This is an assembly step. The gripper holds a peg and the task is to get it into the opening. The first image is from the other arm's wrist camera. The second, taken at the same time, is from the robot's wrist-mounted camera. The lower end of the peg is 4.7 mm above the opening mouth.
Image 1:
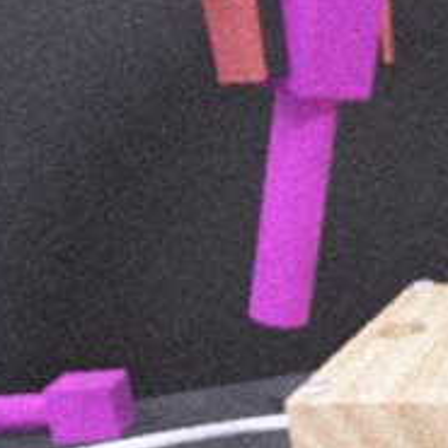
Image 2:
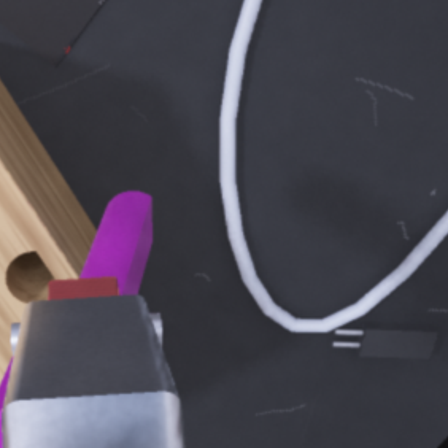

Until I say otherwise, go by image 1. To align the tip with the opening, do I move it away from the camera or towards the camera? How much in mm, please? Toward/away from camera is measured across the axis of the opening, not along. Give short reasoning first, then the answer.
Image 1: tip at (278, 319), opening at (397, 330)
Image 2: tip at (135, 216), opening at (34, 278)
Let g be the gap along the axis, d the offset away from image 1's camera, and s the offset to the right in image 1
s ≈ -30.8 mm
In image 1 it looks 6.4 mm out along the axis: 0.96 g + 0.26 d + 0.01 s = 6.4
In image 2 it looks 24.3 mm across the axis (right is positive): 0.83 d - 0.55 s = 24.3
Solving: g = 4.6 mm, d = 8.9 mm
Answer: 8.9 mm towards
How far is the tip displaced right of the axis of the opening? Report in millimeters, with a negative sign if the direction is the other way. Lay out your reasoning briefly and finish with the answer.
Tip at (278, 319), opening at (397, 330)
Gap along the axis ≈ 4.7 mm
Pushed straight in, it lands at (281, 336)
Its miss has a component of 116.7 px left
Scale that way ≈ 3.79 px/mm
Offset = 116.7 / 3.79 = 30.8 mm
Answer: -30.8
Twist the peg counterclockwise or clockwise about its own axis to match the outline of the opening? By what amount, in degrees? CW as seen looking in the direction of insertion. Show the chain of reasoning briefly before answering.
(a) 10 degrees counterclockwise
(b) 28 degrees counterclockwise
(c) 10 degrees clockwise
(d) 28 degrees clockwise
Across its tip, its midline runs from (259, 322) to (297, 316)
Matched to the opening, that would run from (268, 326) to (287, 312)
So it's rolled about 28° clockwise
Answer: b
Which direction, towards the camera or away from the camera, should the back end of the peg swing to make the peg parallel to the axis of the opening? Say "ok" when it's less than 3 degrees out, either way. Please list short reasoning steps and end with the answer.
If it were straight, the peg would be seen about 76° from end-on
It's seen about 70° from end-on
Its back end leans 76 - 70 = 6° towards the camera, so its tip points away from the camera
Answer: away
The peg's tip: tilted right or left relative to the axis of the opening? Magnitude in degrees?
15 degrees left
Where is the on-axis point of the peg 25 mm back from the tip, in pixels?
(290, 228)
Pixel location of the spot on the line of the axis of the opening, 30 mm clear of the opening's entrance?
(385, 216)
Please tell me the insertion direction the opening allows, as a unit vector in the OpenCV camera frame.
[0.10, 0.94, 0.33]
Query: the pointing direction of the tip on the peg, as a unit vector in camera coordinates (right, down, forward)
[-0.18, 0.91, 0.39]
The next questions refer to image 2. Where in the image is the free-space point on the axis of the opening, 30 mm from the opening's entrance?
(31, 332)
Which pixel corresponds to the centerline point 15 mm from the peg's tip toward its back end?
(125, 247)
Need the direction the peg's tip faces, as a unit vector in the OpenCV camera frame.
[0.23, -0.61, 0.76]
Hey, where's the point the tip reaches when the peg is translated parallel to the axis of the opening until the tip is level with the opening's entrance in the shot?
(133, 210)
